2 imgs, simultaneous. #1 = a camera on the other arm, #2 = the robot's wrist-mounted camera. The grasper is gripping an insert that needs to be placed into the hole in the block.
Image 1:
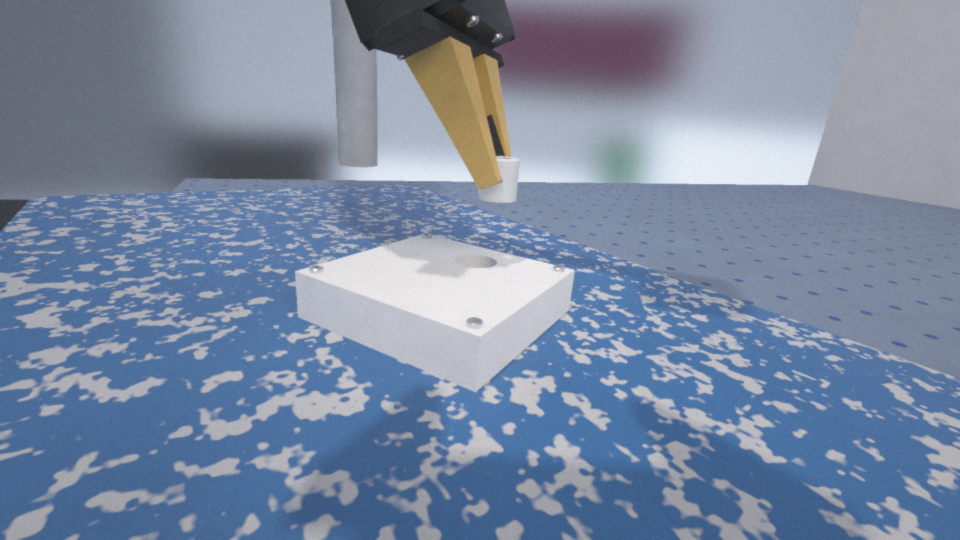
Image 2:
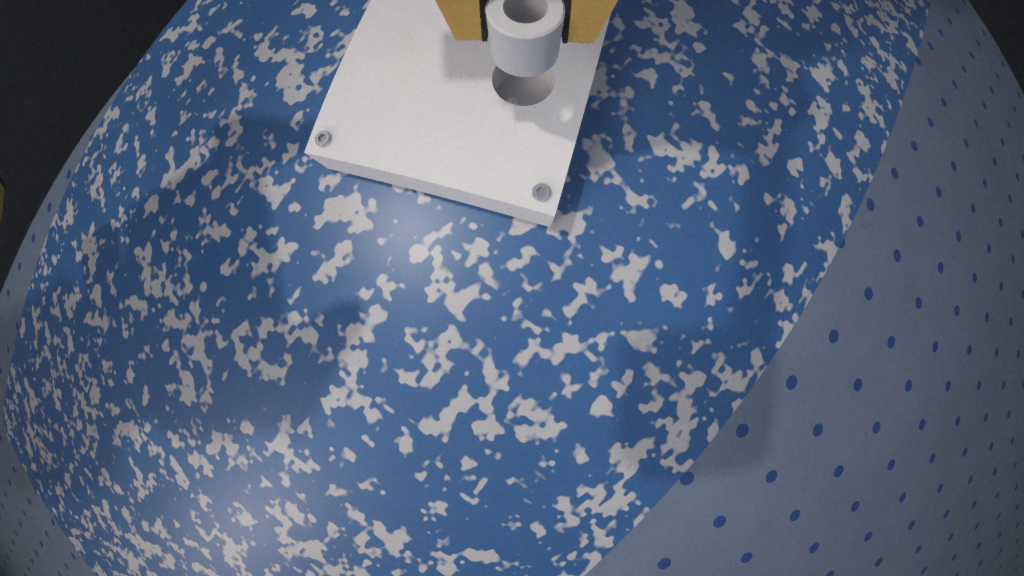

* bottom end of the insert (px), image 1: (496, 198)
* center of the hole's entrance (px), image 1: (475, 261)
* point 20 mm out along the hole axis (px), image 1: (479, 217)
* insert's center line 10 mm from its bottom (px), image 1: (498, 175)
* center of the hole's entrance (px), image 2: (523, 78)
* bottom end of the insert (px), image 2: (524, 48)
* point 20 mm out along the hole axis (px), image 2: (523, 44)
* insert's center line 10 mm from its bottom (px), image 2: (525, 25)
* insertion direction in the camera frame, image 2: [0.02, 0.02, 1.00]
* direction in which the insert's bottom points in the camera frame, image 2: [0.02, 0.02, 1.00]
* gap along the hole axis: 29.1 mm
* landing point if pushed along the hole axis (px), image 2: (523, 98)
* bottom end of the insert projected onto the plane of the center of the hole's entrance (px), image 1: (491, 263)

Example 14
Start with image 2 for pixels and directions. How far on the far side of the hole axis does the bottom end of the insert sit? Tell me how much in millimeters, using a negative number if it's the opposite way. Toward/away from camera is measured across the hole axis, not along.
-7.2

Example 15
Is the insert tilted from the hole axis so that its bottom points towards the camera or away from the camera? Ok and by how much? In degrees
0°
